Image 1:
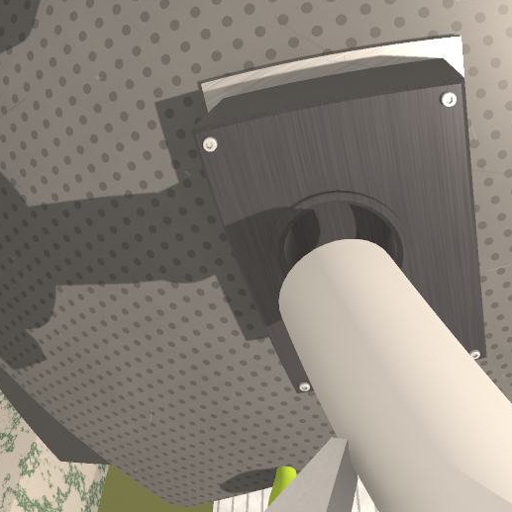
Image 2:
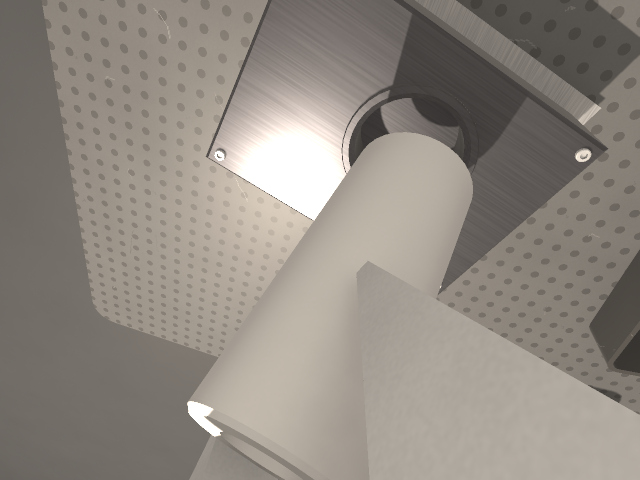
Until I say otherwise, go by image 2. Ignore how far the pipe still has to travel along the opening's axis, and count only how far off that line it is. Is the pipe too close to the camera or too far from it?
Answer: Too far

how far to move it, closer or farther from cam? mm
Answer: closer, 1.2 mm

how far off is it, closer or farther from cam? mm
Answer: farther, 1.2 mm

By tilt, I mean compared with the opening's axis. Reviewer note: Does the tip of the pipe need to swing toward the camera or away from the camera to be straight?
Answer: The tip needs to swing 12° away from the camera.

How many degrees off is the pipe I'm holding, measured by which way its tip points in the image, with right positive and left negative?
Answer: 17°

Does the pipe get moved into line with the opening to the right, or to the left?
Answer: left

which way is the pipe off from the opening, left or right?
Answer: right

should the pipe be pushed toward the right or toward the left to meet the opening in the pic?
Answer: toward the left
